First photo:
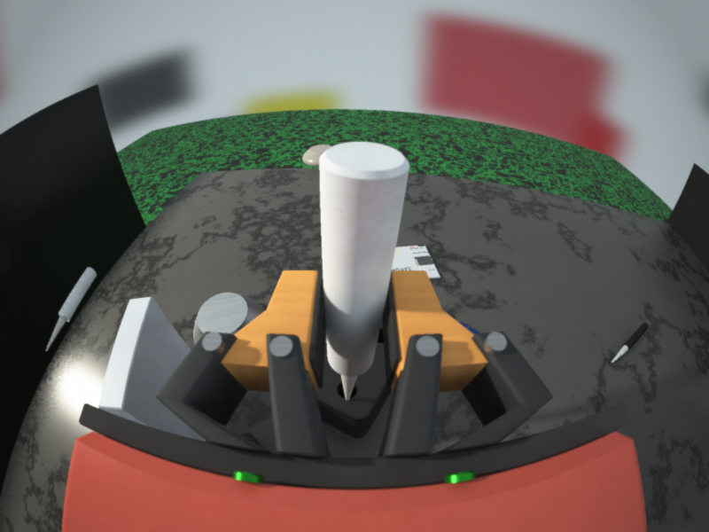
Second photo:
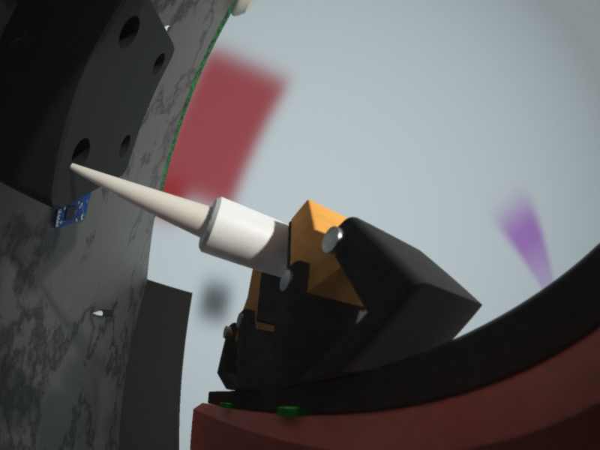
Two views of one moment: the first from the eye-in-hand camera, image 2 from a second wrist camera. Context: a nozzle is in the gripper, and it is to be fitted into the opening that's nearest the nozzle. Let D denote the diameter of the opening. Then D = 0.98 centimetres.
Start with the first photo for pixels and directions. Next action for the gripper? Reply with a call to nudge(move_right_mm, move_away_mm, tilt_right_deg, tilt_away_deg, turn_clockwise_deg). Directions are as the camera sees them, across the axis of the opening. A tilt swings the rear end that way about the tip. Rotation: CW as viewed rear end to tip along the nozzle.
nudge(0.2, 4.9, -3, 1, 0)

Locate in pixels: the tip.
(347, 398)

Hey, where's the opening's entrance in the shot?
(347, 389)

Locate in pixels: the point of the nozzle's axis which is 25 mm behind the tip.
(349, 377)

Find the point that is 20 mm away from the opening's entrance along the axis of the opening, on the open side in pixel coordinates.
(346, 371)

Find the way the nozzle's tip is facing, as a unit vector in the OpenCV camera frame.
[-0.05, 0.72, 0.69]

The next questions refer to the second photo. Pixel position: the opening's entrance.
(80, 155)

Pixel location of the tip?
(71, 166)

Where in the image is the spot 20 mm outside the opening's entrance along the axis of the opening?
(138, 176)

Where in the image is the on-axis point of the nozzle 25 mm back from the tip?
(147, 198)

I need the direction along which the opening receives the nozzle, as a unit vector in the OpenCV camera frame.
[-0.85, -0.31, -0.42]

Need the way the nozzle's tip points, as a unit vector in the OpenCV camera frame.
[-0.83, -0.35, -0.44]

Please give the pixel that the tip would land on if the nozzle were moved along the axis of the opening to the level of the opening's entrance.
(71, 166)

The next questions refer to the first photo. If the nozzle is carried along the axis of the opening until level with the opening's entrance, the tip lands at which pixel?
(347, 398)

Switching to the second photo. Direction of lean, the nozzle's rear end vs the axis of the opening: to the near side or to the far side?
Far side

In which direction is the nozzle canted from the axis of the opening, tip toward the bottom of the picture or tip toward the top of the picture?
Up

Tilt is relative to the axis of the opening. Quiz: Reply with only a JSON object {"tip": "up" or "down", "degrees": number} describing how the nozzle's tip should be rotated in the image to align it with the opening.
{"tip": "down", "degrees": 2.2}

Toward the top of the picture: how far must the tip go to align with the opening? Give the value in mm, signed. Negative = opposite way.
3.7
